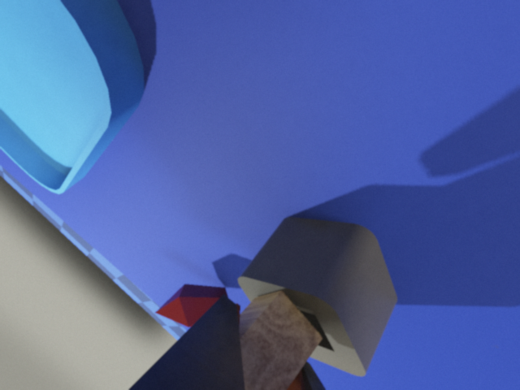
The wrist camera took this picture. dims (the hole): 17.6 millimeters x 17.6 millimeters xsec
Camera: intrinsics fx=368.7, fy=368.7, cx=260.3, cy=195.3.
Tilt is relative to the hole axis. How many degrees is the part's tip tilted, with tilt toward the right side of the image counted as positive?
6.2°
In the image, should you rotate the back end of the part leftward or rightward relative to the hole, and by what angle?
Rightward, 6.2°
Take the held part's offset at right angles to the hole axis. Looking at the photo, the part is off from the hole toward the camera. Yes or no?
Yes
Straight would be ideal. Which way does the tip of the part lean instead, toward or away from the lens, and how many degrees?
Away from the lens, 1.9°
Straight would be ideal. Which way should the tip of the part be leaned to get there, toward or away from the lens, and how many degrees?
Toward the lens, 1.9°
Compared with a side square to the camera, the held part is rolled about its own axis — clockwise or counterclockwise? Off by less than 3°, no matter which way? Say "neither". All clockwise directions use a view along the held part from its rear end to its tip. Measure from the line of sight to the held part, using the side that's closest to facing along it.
clockwise
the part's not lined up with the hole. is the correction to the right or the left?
to the right
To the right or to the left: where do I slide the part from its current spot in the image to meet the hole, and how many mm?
To the right, 3 mm
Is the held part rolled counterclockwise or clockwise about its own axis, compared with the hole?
counterclockwise
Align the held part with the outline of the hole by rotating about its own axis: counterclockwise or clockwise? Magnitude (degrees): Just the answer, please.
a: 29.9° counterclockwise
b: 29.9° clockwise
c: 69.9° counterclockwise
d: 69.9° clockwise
b
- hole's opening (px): (297, 323)
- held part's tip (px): (287, 315)
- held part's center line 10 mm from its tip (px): (264, 344)
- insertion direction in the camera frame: [0.54, -0.63, 0.55]
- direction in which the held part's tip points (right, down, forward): [0.63, -0.55, 0.55]
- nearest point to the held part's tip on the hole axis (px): (295, 326)
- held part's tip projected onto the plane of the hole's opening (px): (289, 312)
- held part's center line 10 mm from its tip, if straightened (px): (267, 347)
